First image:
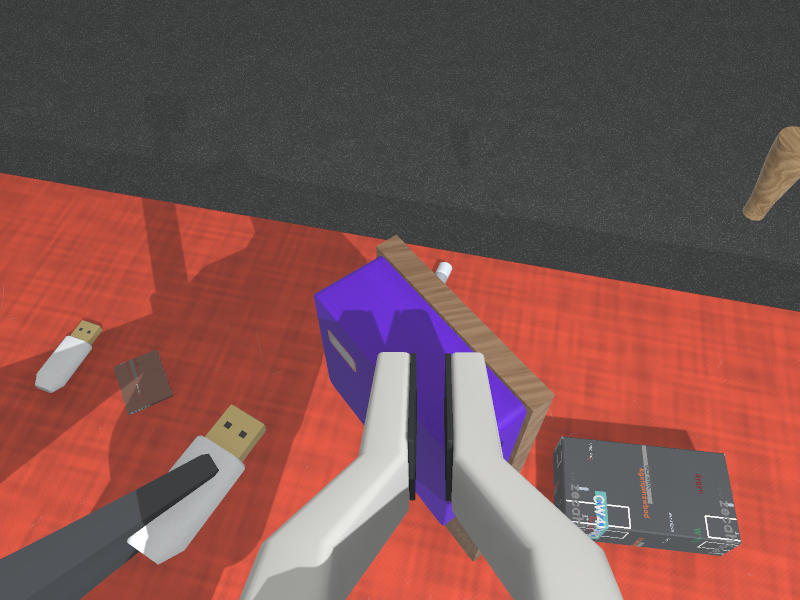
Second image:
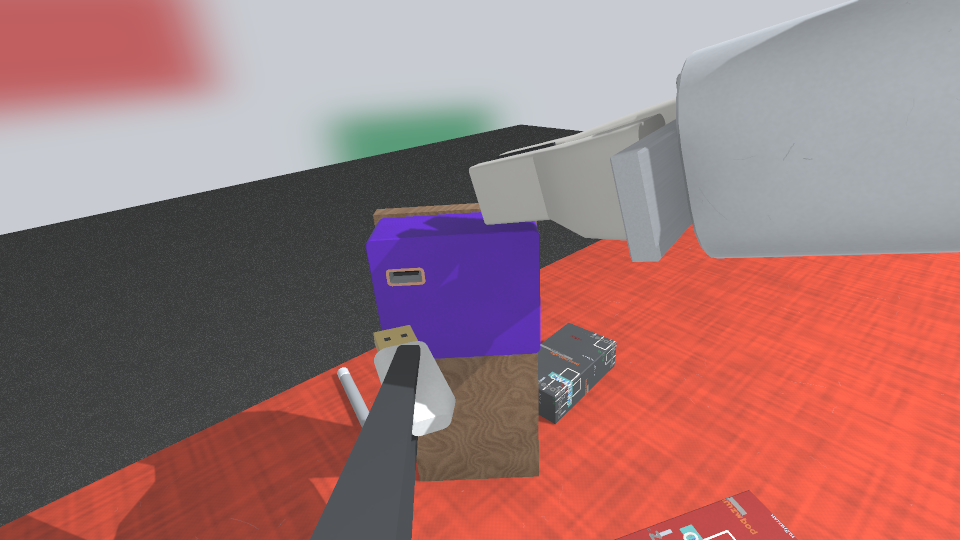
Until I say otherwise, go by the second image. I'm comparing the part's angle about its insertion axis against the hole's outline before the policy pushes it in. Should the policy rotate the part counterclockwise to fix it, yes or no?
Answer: Yes.
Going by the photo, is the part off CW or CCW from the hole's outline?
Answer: It's off 4° CW.
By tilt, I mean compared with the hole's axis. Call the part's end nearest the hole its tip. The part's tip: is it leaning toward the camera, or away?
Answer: away
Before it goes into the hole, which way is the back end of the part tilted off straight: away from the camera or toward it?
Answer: The back end is tilted 9° toward the camera.
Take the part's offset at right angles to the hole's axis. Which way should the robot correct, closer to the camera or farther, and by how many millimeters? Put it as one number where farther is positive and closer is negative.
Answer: -4 mm
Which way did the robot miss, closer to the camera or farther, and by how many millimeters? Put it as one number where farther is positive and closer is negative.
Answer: +4 mm
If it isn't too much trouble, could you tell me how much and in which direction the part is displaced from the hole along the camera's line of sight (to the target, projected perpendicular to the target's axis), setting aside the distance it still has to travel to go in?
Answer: 4 mm away from the camera
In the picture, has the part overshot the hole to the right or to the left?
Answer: It has overshot to the right.
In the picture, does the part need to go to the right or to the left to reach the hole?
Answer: It needs to go to the left.
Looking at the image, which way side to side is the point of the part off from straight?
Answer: Left
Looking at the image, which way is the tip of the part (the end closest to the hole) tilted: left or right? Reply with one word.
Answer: left
